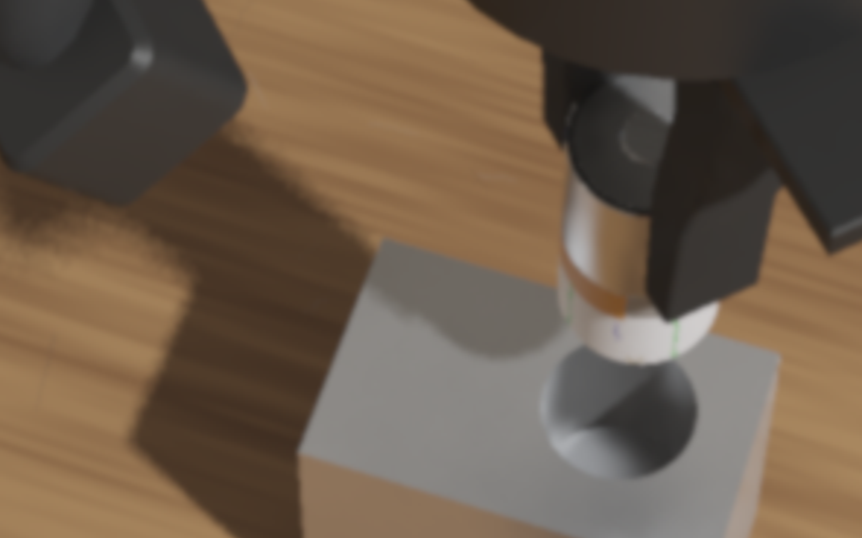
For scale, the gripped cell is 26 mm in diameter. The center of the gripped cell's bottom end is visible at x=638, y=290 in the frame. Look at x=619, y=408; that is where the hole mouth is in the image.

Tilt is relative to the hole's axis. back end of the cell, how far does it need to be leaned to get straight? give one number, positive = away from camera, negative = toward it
+3°
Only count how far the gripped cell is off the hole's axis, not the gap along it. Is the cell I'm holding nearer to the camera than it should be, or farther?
It's farther than it should be.
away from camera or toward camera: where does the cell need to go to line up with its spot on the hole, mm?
toward camera, 0.8 mm
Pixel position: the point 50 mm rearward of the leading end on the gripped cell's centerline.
x=651, y=140
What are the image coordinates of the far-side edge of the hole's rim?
x=625, y=338
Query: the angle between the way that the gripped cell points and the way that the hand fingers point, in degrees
2 degrees
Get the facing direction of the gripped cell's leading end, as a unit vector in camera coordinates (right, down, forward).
[0.00, 0.58, 0.81]
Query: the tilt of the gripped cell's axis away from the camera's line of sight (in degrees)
27 degrees
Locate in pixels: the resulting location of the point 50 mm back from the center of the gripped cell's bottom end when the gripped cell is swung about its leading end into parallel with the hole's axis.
x=652, y=126
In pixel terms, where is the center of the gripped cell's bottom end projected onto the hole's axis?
x=629, y=294
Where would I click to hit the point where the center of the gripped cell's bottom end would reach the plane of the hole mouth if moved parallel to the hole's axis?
x=627, y=404
